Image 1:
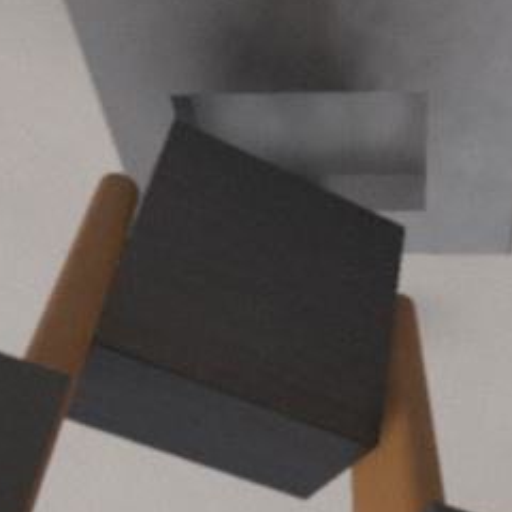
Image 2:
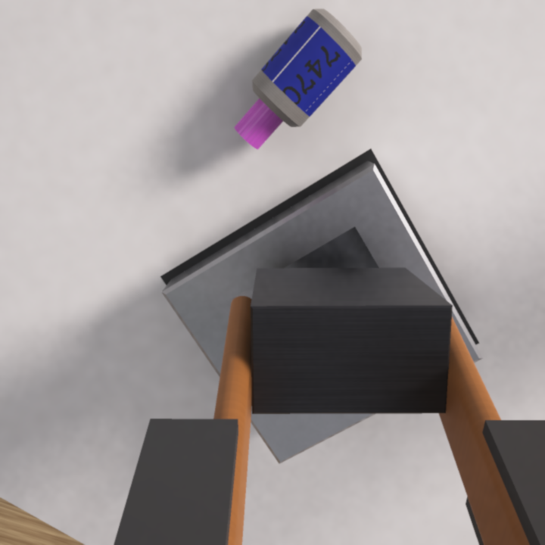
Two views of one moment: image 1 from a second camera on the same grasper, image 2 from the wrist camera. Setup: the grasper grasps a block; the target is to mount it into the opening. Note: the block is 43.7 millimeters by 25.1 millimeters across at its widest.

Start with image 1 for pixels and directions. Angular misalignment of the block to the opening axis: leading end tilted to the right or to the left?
right
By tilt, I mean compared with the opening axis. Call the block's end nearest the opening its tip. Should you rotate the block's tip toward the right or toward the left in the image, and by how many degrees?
Toward the left, 3°
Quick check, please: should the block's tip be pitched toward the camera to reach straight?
No
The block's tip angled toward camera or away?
toward
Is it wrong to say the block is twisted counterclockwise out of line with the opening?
Yes
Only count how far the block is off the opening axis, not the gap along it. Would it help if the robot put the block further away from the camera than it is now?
No
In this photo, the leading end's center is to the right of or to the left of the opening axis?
left
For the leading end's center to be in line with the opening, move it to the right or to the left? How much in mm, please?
4.8 mm right
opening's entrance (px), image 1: [304, 156]
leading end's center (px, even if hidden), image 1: [267, 215]
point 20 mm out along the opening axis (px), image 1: [292, 228]
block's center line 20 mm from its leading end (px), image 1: [245, 301]
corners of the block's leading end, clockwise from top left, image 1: [177, 118], [402, 225], [341, 294], [138, 206]
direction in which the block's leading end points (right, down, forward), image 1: [0.14, -0.82, 0.56]
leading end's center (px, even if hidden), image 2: [330, 308]
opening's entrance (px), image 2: [313, 299]
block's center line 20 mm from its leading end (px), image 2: [337, 328]
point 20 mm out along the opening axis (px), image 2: [316, 319]
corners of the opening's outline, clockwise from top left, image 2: [230, 299], [354, 226], [397, 300], [275, 367]
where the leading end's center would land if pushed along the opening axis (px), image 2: [326, 292]
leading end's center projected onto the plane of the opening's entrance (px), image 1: [279, 155]
